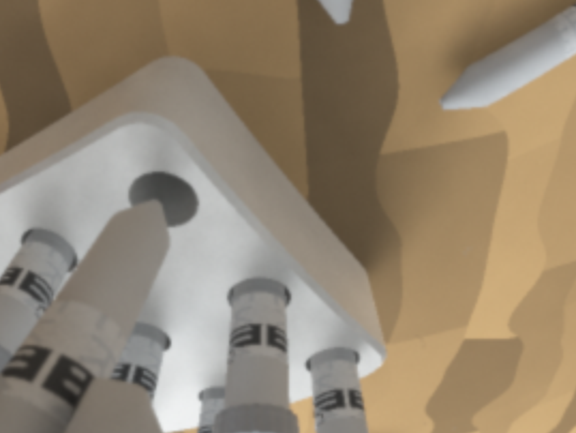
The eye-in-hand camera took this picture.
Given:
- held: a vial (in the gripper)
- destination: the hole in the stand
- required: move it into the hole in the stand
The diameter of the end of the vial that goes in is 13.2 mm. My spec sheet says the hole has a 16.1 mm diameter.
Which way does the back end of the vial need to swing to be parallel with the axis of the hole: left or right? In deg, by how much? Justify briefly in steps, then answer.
Tip at (154, 205)
50 mm back along its center line: (59, 373)
If it were straight, that would be at (90, 390)
The difference has a component of 35.4 px left
At about 7.23 px/mm, that's 35.4 / 7.23 = 4.9 mm
Its back end leans asin(4.9 / 50) = 6° that way, so its tip points right
So: 6° right
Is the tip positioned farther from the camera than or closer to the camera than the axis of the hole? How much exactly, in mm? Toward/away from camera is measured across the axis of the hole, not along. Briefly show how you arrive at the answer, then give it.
Tip at (154, 205), hole at (163, 200)
Gap along the axis ≈ 3.0 mm
Pushed straight in, it lands at (157, 198)
Its miss has a component of 0.5 px closer to the camera
Scale that way ≈ 3.36 px/mm
Offset = 0.5 / 3.36 = 0.1 mm
So: 0.1 mm closer
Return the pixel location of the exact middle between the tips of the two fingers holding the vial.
(41, 380)
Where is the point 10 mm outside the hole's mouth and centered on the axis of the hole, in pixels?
(154, 226)
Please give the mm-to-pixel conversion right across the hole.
4.5
